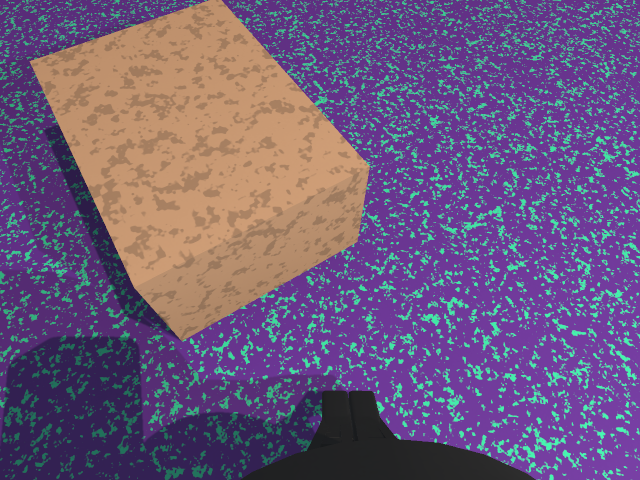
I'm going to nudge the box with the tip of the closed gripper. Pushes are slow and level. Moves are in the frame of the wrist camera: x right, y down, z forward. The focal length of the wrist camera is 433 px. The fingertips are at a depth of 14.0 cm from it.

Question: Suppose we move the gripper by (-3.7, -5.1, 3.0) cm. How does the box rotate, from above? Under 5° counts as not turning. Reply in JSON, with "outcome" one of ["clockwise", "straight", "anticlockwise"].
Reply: {"outcome": "straight"}

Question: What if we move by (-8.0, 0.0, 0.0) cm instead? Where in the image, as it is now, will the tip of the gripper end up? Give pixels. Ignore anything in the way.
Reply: (99, 403)
